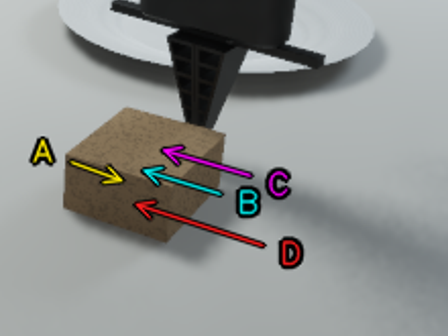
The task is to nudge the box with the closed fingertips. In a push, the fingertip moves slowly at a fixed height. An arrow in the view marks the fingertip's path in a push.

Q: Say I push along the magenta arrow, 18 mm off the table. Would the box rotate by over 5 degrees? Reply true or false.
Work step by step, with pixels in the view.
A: The push goes from (250, 175) to (164, 150).
In the view, it goes mostly left.
The center of mass is at (144, 170).
The push's line passes above the center of mass.
Pushing left, above the center of mass, turns it counterclockwise.
Answer: true
